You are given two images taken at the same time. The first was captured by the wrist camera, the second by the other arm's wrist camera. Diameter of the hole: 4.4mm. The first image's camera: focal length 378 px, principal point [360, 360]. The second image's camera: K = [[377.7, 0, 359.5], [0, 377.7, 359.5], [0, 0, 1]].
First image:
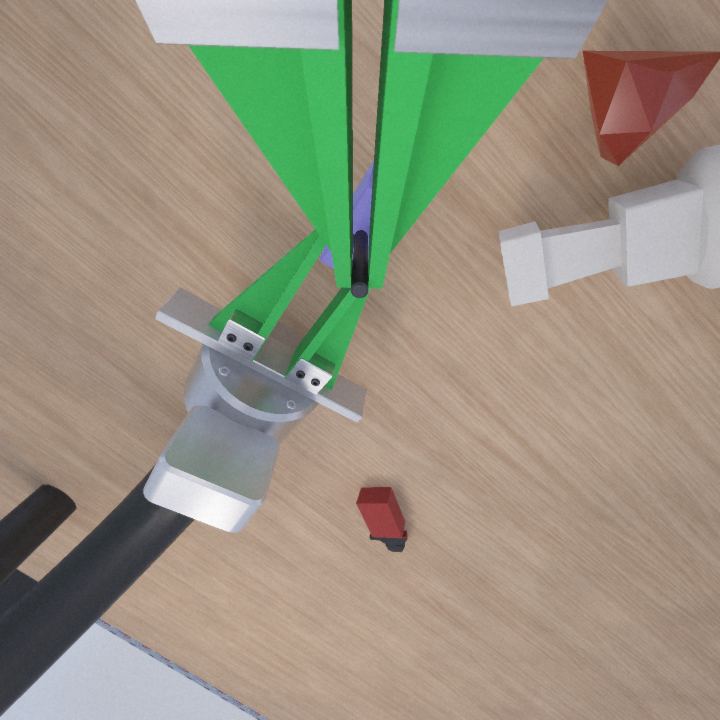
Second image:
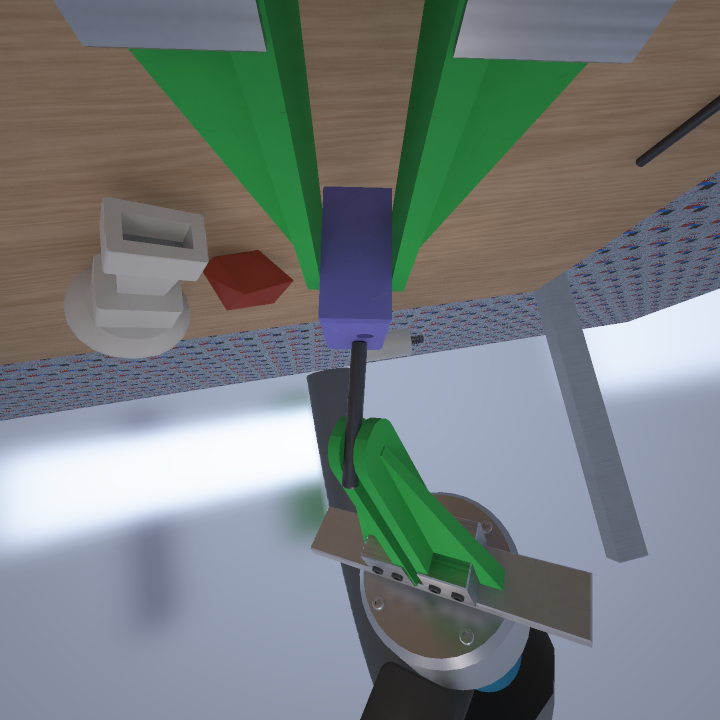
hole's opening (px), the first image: [352, 240]
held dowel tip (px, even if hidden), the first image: [361, 236]
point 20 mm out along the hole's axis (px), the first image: [344, 269]
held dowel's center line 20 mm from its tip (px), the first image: [360, 261]
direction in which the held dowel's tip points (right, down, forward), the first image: [0.01, -0.61, 0.80]
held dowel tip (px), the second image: [359, 341]
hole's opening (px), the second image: [364, 336]
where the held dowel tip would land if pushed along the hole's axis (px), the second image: [359, 338]
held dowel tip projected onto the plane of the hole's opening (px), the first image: [361, 235]
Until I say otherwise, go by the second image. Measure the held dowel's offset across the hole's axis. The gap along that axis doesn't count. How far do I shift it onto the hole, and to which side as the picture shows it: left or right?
1.3 mm to the right
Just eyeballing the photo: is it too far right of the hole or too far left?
It's too far left.
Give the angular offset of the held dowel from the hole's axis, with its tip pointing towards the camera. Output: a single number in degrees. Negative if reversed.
5
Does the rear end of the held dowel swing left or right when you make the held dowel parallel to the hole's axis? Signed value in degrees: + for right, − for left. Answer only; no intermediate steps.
3
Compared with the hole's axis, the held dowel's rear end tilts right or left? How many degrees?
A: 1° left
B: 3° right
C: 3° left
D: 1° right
C
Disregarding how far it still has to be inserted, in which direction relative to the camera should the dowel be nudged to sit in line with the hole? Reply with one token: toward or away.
toward
